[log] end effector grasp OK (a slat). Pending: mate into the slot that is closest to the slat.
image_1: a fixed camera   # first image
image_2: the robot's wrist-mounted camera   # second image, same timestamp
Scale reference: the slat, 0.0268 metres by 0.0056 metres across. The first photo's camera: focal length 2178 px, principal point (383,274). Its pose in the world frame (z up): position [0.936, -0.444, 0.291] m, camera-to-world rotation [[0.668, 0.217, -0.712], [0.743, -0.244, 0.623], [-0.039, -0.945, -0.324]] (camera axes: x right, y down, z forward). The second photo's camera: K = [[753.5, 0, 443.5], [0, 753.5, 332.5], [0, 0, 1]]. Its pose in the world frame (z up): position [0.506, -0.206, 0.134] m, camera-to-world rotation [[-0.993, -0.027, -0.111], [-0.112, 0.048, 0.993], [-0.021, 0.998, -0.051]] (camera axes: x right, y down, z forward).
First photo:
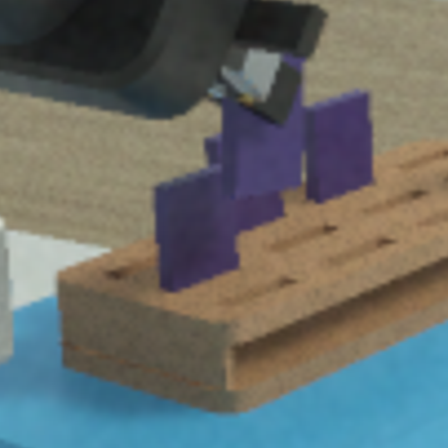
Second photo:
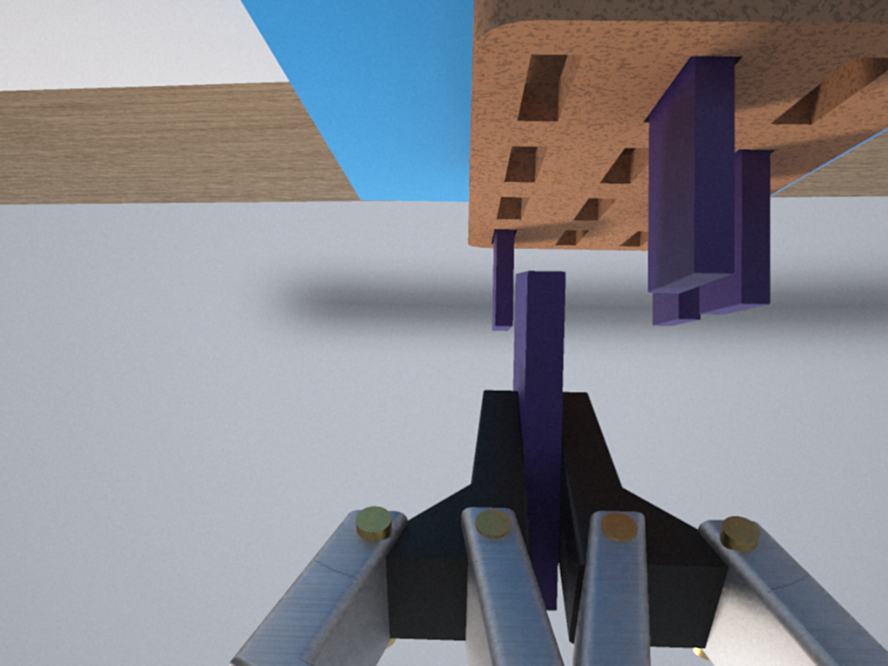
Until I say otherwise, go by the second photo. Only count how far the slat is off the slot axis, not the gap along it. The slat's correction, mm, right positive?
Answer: 1 mm
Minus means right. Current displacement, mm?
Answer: 1 mm
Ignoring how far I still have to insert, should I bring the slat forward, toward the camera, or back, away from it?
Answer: I should bring it forward.
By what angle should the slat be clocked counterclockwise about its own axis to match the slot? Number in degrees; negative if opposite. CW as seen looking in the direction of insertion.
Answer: 0
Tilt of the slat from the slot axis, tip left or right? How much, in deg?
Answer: 1° right
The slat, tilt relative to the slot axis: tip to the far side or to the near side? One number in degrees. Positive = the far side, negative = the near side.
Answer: -6
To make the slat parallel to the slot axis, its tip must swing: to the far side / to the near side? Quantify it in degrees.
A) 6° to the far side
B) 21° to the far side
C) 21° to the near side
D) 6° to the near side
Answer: A
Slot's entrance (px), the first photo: (256,292)
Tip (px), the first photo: (262,191)
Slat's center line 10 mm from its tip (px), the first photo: (262,156)
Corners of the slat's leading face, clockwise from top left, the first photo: (221,196), (287,183), (301,186), (236,199)
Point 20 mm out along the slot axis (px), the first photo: (252,224)
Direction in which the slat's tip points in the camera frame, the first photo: [-0.03, 0.97, 0.24]
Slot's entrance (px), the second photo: (546,91)
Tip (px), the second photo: (538,272)
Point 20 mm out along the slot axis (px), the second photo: (544,215)
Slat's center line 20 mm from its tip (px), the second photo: (535,393)
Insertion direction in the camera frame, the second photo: [0.02, -1.00, 0.05]
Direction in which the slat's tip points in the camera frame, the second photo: [0.02, -1.00, -0.06]
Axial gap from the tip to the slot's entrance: 29 mm
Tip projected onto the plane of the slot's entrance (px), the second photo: (540,100)
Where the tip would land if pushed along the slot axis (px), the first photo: (267,288)
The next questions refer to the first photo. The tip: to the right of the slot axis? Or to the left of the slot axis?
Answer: Right
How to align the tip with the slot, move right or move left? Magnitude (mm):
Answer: 3 mm left
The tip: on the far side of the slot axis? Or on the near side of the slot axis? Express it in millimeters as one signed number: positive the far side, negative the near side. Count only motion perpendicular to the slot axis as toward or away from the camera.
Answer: 3
